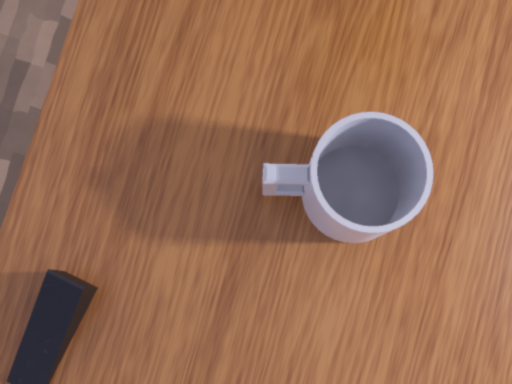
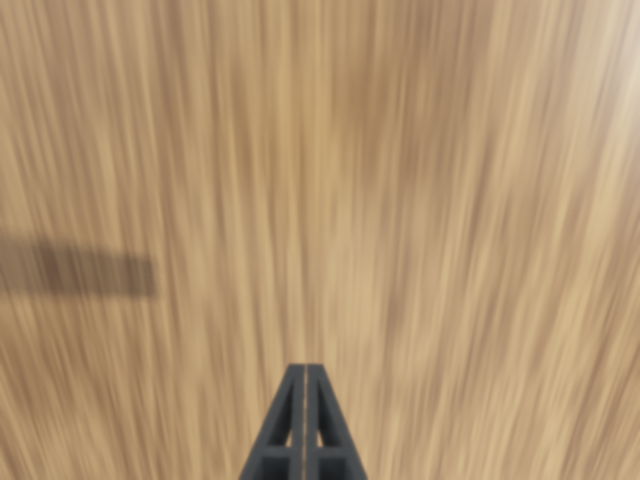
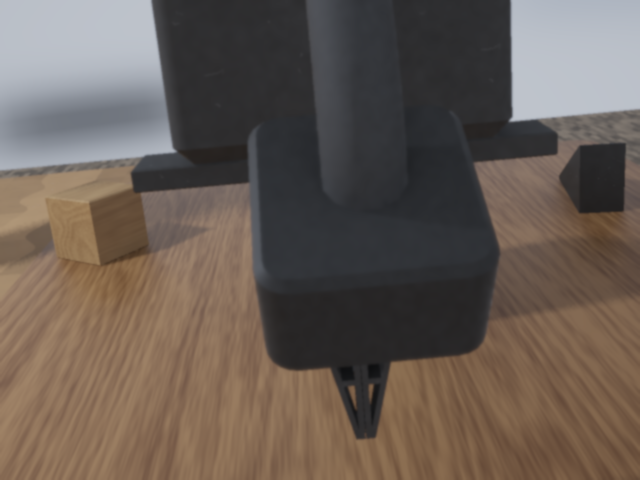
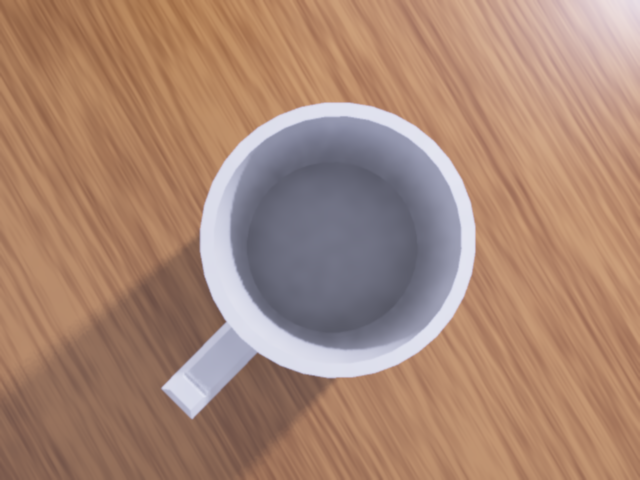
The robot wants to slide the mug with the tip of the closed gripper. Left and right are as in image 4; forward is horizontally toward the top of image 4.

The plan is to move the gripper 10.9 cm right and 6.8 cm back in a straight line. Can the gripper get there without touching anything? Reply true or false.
true
